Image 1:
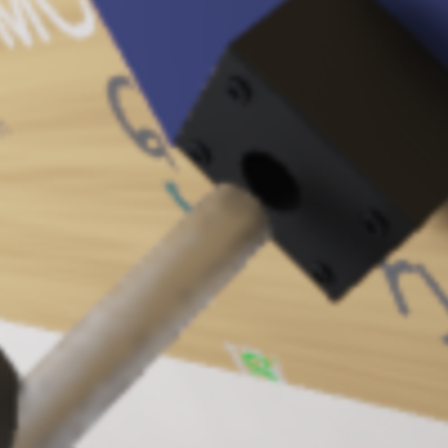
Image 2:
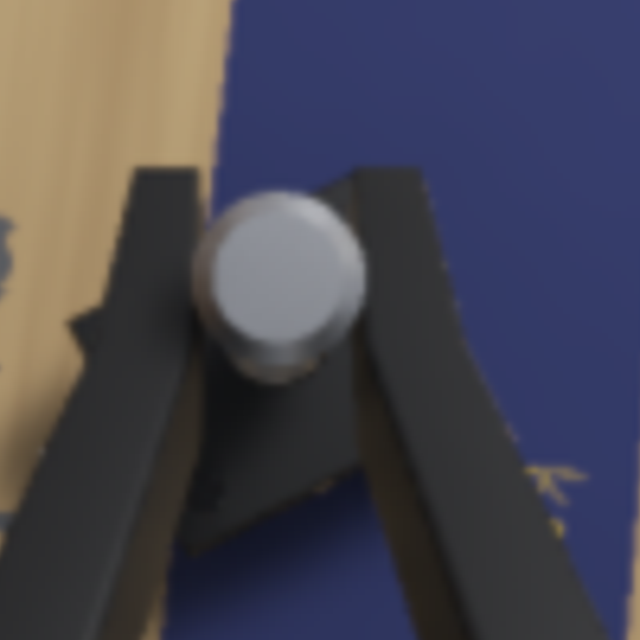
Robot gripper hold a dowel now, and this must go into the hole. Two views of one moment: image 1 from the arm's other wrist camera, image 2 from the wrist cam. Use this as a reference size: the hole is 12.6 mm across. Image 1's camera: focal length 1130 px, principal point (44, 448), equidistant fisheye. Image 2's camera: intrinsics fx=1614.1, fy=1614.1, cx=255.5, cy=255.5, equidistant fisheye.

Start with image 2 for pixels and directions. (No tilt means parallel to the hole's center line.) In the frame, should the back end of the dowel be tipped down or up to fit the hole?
up
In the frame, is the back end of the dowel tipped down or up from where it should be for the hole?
down
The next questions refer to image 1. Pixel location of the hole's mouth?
(270, 182)
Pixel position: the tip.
(244, 210)
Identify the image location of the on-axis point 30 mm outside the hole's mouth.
(149, 292)
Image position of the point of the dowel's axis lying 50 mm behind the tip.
(42, 418)
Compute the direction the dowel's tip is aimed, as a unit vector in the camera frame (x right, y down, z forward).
[0.65, -0.68, 0.36]
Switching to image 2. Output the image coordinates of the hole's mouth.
(278, 334)
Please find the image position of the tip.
(276, 331)
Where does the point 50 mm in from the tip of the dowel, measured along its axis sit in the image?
(277, 301)
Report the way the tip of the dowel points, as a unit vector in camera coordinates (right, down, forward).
[0.01, 0.10, 1.00]
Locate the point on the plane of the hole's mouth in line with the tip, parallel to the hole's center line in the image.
(275, 340)
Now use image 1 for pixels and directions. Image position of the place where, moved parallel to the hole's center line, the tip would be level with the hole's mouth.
(273, 183)
